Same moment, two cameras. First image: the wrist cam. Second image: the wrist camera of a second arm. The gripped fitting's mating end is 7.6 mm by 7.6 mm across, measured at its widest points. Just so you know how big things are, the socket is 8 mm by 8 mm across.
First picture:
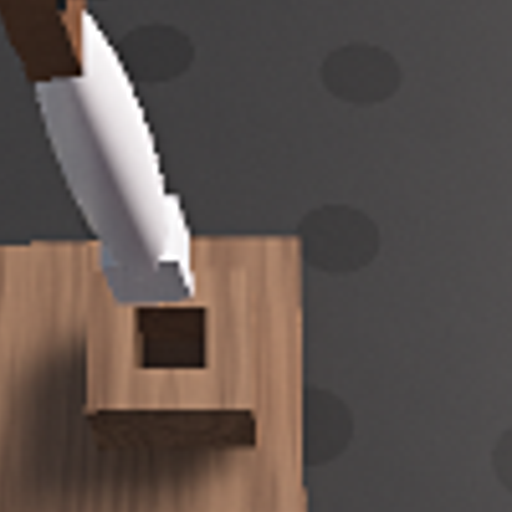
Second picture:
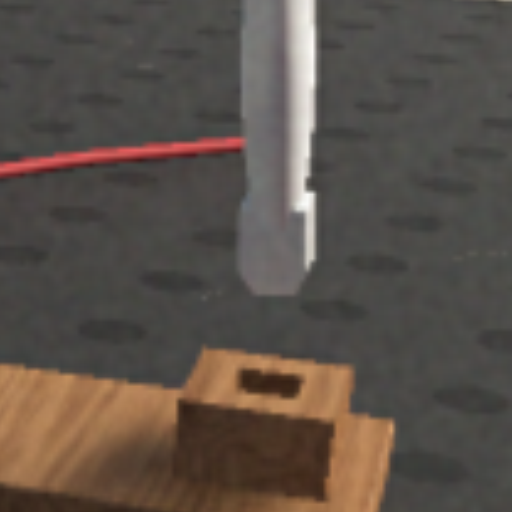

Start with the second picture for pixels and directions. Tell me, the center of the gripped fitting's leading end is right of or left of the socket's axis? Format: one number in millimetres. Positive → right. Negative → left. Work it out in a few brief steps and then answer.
Leading end at (276, 289), socket at (267, 383)
Gap along the axis ≈ 11.9 mm
Pushed straight in, it lands at (266, 383)
Its miss has a component of 1.3 px left
Scale that way ≈ 8.51 px/mm
Offset = 1.3 / 8.51 = 0.2 mm
Final answer: -0.2

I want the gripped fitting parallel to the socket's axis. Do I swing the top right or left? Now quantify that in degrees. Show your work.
Leading end at (276, 289)
30 mm back along its center line: (277, 36)
If it were straight, that would be at (303, 37)
The difference has a component of 25.4 px left
At about 9.07 px/mm, that's 25.4 / 9.07 = 2.8 mm
Its top leans asin(2.8 / 30) = 5° that way, so its leading end points right
Final answer: 5° right
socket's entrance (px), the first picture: (170, 337)
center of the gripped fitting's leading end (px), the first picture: (158, 285)
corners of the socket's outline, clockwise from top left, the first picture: (134, 308), (206, 306), (206, 368), (133, 369)
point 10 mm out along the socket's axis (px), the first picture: (162, 293)
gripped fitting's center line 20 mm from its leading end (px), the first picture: (119, 183)
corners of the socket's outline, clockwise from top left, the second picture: (239, 367), (305, 376), (296, 399), (228, 390)
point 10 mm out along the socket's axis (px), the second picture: (276, 304)
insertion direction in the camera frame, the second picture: [-0.02, 0.93, 0.38]
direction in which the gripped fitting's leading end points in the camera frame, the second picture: [0.07, 0.93, 0.35]
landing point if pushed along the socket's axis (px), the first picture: (168, 337)
